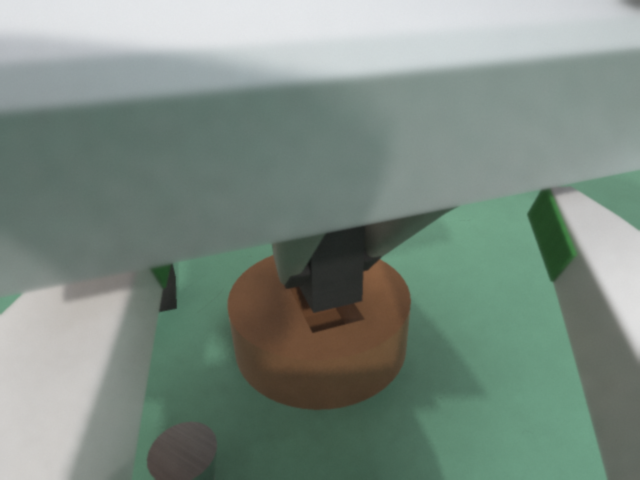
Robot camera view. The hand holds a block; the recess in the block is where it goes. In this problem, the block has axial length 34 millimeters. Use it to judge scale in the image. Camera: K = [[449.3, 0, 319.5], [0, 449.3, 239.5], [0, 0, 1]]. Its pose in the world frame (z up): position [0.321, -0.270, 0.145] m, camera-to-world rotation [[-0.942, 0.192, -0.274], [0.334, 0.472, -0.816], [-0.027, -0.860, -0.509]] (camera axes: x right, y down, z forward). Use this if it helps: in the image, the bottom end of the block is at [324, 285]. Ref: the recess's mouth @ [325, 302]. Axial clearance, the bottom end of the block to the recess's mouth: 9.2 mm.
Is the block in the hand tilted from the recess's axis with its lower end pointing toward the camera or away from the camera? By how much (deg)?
0°
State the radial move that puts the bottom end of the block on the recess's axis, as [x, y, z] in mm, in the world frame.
[-0.2, -0.7, 0.0]
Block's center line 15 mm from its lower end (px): [324, 254]
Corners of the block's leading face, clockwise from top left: [290, 270], [334, 261], [362, 301], [313, 313]
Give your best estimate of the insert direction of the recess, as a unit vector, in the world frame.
[0.00, 0.00, -1.00]
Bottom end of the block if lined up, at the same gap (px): [324, 284]
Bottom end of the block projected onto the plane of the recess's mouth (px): [325, 303]
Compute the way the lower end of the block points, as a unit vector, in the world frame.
[0.01, 0.00, -1.00]
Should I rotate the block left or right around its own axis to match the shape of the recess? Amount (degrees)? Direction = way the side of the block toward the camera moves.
0°
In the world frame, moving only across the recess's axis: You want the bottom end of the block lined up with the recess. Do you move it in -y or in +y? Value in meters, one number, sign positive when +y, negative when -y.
-0.001
